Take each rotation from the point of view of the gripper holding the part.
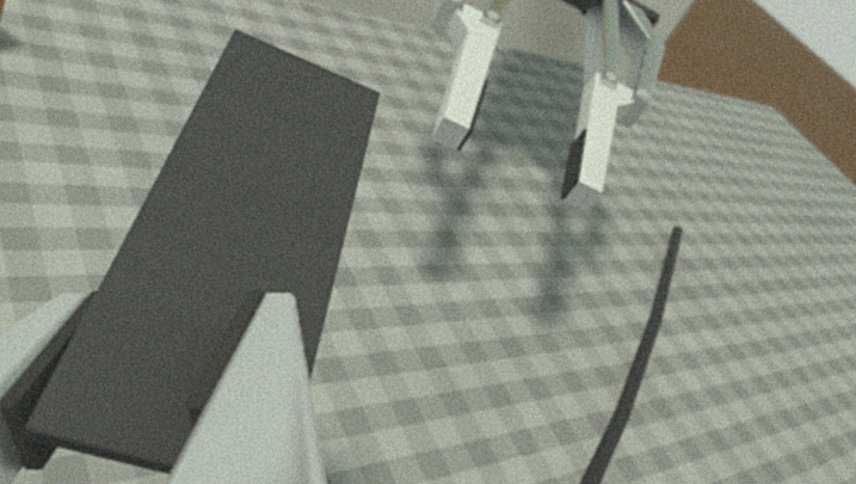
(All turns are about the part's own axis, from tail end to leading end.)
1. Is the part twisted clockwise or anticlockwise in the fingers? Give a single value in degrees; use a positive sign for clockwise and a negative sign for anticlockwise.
+30.9
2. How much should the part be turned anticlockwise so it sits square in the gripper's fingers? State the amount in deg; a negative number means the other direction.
+30.9
